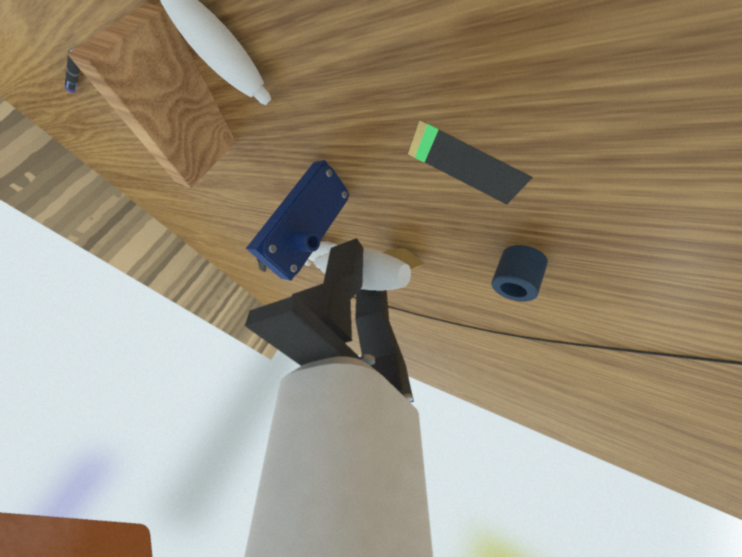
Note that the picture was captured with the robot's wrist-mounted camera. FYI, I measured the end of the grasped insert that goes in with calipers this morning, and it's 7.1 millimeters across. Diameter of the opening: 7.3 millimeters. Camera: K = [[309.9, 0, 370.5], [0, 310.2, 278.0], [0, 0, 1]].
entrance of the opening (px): (313, 242)
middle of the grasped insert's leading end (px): (317, 261)
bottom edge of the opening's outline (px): (312, 248)
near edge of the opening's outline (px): (308, 241)
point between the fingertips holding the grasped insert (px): (359, 265)
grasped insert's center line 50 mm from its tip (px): (389, 273)
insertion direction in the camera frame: [-0.75, -0.12, 0.65]
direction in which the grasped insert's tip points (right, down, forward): [-0.77, -0.14, 0.63]
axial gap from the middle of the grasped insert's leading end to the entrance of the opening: 13 mm
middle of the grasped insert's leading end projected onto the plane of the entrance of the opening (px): (302, 259)

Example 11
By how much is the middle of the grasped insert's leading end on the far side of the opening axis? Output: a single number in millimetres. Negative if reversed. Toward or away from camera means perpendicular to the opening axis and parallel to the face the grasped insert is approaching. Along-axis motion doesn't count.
-7

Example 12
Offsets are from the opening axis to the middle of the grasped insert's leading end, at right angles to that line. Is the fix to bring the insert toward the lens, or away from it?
Away from the lens, 7 mm.

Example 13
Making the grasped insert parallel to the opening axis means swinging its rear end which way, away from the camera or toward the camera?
toward

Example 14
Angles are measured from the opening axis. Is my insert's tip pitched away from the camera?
No.
